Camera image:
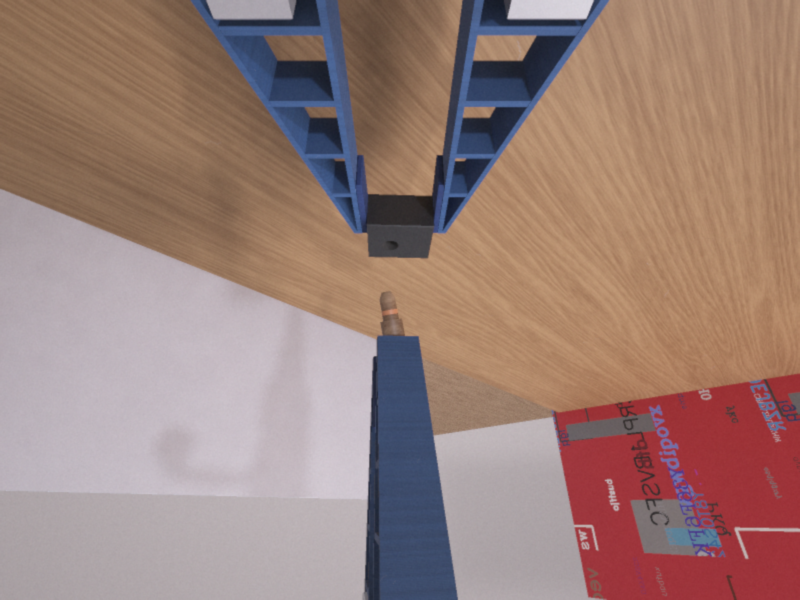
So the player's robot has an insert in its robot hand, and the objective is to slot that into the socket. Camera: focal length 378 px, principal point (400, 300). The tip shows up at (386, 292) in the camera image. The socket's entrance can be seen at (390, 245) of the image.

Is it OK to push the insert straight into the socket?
Not yet. Tilt the insert's tail end 11 degrees left and 23 degrees towards the camera, pivoting on its tip. Shift the insert 1.5 mm right and 1.6 mm away from the camera. Then push it straight in.

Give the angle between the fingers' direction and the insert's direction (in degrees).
24 degrees

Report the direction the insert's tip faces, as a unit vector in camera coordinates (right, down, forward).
[-0.18, -0.98, 0.07]

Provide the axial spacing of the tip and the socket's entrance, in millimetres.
23.1 mm

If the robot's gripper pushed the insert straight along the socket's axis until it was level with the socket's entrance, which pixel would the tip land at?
(386, 243)
